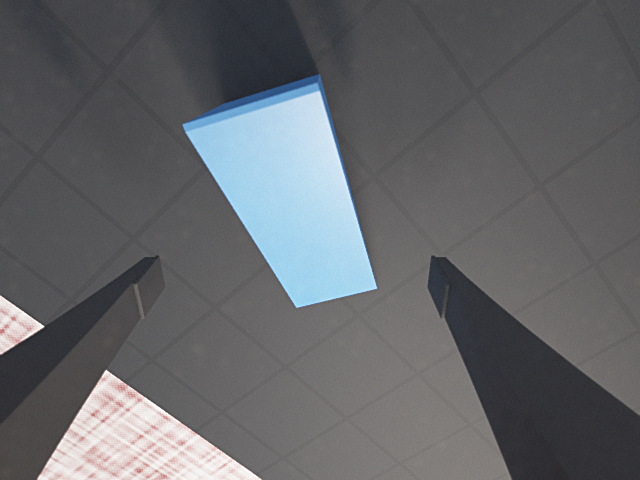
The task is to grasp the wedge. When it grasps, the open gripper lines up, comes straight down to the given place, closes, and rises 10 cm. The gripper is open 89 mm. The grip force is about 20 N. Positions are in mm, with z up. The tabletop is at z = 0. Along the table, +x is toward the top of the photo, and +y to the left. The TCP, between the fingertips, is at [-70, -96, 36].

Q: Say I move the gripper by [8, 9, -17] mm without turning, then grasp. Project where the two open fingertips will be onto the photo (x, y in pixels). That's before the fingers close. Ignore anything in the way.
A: [151, 230] and [396, 229]

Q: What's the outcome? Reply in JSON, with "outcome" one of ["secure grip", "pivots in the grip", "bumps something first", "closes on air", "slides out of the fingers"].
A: {"outcome": "secure grip"}

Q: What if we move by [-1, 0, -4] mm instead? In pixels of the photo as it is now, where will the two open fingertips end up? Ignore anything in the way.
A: [168, 267] and [427, 267]

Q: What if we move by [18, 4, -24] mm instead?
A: [166, 197] and [407, 197]

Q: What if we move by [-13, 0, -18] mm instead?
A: [184, 279] and [414, 279]
